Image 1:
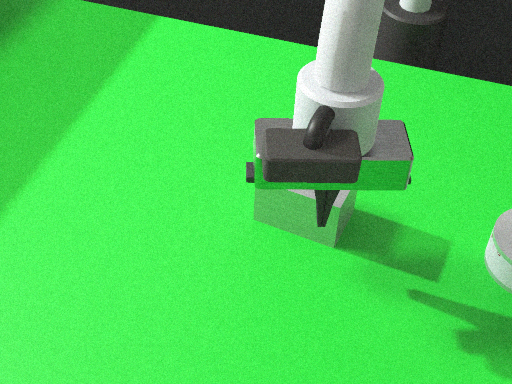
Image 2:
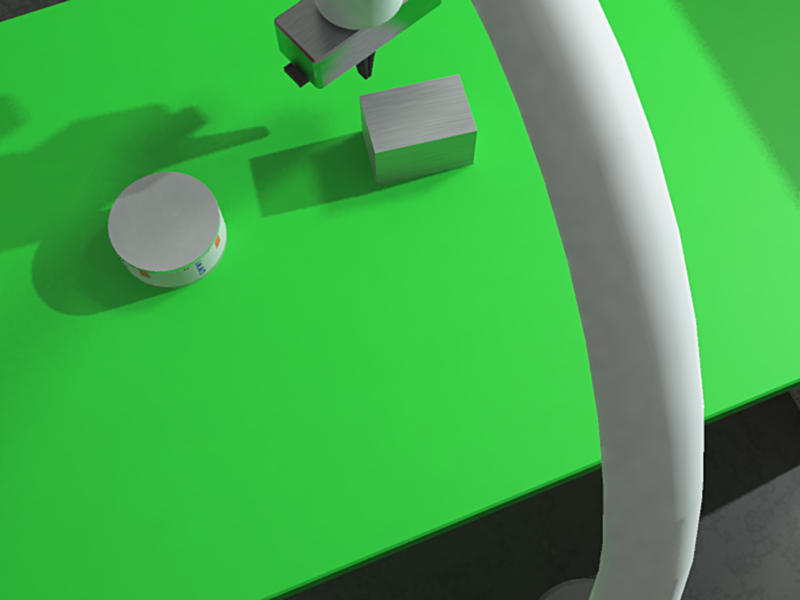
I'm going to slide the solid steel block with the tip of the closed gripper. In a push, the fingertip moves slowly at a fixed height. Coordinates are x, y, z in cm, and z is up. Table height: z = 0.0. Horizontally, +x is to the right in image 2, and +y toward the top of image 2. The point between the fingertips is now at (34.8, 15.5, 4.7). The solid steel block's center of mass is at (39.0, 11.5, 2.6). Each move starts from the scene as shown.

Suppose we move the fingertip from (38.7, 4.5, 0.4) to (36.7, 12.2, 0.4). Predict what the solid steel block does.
It slides, and turns clockwise by about 45° (seen from above).

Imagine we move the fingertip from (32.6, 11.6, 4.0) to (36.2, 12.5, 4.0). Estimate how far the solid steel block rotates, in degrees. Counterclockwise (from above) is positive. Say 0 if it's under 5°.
-9

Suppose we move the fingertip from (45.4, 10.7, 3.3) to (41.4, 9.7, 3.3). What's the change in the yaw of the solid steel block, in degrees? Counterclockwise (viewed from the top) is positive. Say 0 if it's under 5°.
-16

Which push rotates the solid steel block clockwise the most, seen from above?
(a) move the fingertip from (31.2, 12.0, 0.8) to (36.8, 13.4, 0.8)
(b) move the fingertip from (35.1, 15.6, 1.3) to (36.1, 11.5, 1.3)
(a)

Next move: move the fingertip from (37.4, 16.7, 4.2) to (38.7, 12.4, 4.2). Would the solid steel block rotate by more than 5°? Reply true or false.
false

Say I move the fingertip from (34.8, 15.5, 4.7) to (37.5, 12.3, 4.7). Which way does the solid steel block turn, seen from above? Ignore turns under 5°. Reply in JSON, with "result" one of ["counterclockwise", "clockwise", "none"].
{"result": "counterclockwise"}

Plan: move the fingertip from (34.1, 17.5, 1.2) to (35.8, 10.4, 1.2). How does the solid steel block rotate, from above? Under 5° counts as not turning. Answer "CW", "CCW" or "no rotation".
CCW

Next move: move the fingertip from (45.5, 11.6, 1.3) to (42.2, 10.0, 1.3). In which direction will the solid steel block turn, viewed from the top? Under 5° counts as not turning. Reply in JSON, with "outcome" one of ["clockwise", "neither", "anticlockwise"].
{"outcome": "clockwise"}

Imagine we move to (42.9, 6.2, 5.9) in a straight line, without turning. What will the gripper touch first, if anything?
The solid steel block
